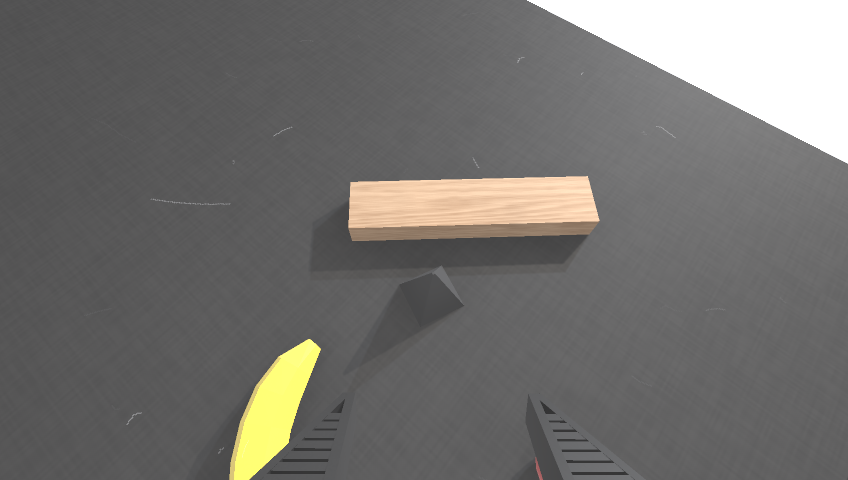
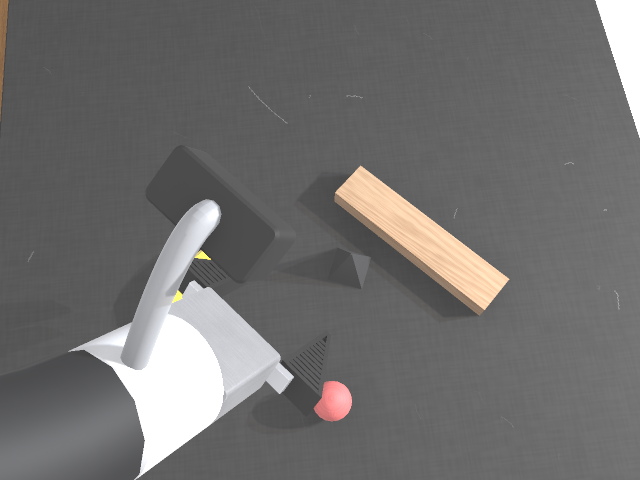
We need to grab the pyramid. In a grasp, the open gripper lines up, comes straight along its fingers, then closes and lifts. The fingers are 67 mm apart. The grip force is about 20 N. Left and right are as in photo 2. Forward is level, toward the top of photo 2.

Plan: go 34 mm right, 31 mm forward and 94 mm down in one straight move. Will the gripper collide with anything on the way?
Yes.
